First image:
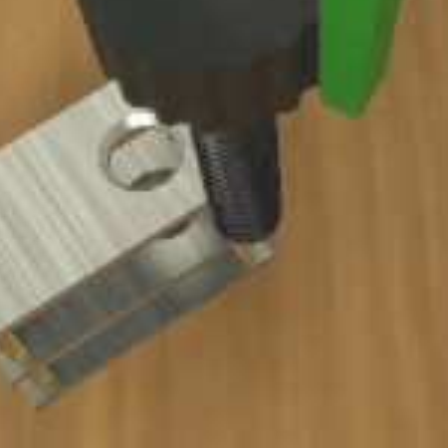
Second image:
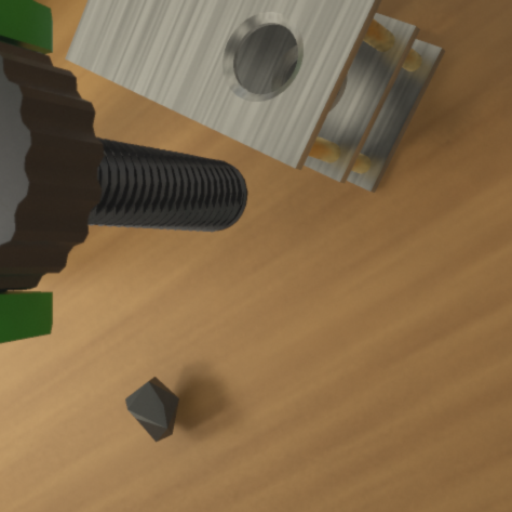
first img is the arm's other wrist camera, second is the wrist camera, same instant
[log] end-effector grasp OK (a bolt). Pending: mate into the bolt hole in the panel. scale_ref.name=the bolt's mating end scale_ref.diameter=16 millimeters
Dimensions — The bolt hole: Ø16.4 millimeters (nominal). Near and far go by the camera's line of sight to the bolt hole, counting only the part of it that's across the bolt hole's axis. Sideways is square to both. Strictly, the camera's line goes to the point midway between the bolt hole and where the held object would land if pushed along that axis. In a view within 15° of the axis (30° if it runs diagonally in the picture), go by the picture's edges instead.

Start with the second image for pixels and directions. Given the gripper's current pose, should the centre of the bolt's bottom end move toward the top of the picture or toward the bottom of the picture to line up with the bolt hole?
up
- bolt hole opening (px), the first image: (141, 152)
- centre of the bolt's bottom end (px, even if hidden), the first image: (246, 212)
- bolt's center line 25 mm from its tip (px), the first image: (237, 155)
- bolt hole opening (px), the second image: (261, 57)
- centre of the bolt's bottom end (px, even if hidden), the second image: (217, 196)
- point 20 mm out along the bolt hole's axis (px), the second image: (217, 34)
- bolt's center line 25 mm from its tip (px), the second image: (153, 188)
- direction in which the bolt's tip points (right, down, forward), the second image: [0.60, 0.00, 0.80]
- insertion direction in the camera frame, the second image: [0.60, 0.05, 0.80]
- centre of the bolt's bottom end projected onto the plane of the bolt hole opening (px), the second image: (236, 200)
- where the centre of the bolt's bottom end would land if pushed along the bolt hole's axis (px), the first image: (250, 231)
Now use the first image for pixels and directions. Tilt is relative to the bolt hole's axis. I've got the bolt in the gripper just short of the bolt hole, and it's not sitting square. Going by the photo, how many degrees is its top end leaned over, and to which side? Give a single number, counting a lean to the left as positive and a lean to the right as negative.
-2°
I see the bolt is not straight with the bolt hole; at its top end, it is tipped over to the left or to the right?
It is tipped to the right.
